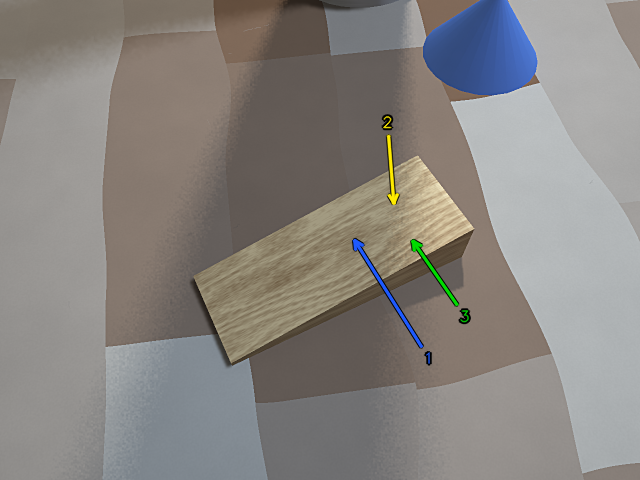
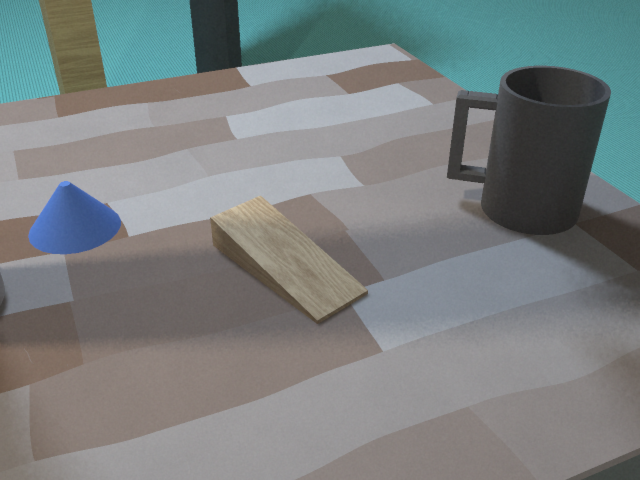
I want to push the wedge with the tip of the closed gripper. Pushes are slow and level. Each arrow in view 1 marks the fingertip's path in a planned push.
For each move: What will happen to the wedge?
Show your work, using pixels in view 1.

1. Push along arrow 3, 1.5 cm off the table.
Center of mass: (359, 246)
Path: (456, 304) to (413, 241)
Looking along the push, its line passes 1.9 cm right of the center of mass.
Pushing on the right turns it counterclockwise.
Answer: It slides, and turns counterclockwise by about 15° (seen from above).
